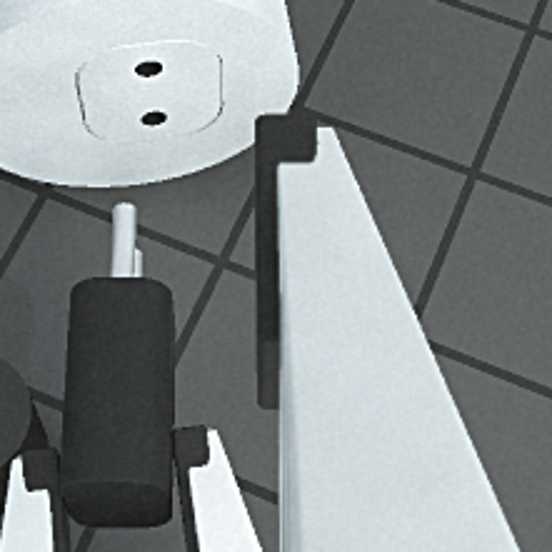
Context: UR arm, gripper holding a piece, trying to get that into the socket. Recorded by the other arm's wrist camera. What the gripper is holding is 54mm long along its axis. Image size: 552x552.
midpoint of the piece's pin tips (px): (128, 230)
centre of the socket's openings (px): (151, 94)
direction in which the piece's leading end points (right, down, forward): [0.00, -0.89, 0.46]
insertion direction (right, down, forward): [-0.15, -0.88, 0.46]
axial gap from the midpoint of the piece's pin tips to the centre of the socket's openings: 32.4 mm
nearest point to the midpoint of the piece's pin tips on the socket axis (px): (171, 232)
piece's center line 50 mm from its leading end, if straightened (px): (160, 481)
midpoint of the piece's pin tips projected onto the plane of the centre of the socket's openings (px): (110, 90)

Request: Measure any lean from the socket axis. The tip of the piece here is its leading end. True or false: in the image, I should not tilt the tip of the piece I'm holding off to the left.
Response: False

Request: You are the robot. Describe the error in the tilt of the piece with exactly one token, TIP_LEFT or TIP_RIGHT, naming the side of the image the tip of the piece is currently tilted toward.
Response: TIP_RIGHT

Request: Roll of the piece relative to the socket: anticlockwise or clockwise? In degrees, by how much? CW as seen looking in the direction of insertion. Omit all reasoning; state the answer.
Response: clockwise, 0.3°

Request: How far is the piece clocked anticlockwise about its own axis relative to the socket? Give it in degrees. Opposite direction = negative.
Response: -0.3

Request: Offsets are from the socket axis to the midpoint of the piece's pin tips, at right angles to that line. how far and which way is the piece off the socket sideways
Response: 8.3 mm left

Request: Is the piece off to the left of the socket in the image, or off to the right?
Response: It's off to the left.

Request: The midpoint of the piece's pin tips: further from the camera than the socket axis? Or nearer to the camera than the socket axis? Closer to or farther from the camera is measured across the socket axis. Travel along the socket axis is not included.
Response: nearer

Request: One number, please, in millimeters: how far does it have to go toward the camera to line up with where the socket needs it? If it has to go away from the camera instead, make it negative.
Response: -3.6 mm
